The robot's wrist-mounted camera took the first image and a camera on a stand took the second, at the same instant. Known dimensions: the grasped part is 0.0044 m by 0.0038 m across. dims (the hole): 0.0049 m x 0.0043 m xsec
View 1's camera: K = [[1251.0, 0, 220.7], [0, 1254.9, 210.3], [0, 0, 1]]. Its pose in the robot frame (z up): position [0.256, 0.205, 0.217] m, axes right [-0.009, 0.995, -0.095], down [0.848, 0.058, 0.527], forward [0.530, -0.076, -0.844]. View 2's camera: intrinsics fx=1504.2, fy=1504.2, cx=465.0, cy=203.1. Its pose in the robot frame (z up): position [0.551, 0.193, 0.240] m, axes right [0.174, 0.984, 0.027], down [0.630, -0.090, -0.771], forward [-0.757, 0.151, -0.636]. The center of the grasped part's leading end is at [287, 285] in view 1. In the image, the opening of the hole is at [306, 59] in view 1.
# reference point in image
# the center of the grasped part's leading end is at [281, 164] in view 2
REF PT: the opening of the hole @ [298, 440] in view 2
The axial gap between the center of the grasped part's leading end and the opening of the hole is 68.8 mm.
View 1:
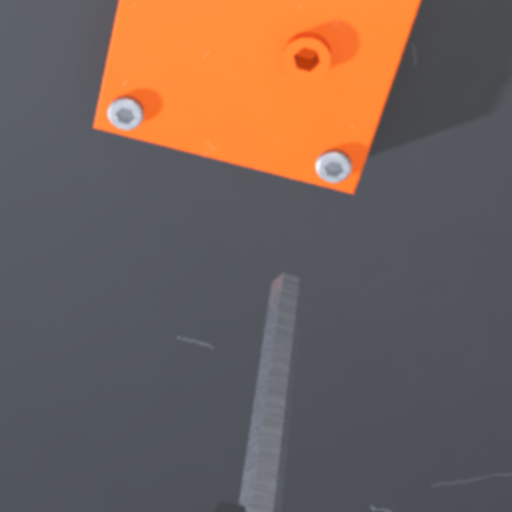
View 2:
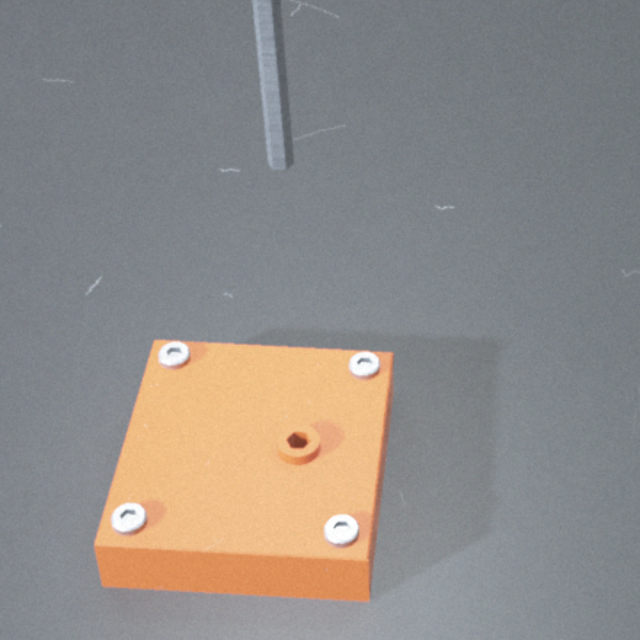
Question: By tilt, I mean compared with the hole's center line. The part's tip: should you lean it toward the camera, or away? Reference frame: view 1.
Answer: toward
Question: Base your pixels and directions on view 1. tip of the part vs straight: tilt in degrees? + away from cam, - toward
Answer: +2.0°
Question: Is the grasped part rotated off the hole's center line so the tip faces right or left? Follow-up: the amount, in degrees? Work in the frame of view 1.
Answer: 1.2 degrees right
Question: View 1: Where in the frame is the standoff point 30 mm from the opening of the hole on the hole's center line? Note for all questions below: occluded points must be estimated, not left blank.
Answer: [299, 141]
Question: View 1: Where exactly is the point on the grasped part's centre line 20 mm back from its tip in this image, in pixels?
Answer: [276, 379]
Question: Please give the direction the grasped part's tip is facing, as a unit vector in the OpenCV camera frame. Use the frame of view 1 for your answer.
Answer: [0.12, -0.50, 0.86]
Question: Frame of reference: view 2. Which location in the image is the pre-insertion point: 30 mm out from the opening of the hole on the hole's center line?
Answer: [291, 330]
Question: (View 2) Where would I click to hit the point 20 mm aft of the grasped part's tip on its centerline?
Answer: [272, 63]
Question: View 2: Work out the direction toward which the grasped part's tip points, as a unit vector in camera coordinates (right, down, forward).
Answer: [0.00, 0.79, 0.61]
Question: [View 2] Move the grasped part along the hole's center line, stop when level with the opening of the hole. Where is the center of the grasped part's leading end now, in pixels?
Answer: [299, 440]
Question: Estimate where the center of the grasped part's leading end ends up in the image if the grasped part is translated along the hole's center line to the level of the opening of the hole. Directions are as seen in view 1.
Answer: [307, 59]
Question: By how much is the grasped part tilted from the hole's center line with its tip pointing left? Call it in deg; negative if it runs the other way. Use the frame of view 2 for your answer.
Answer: -1.3
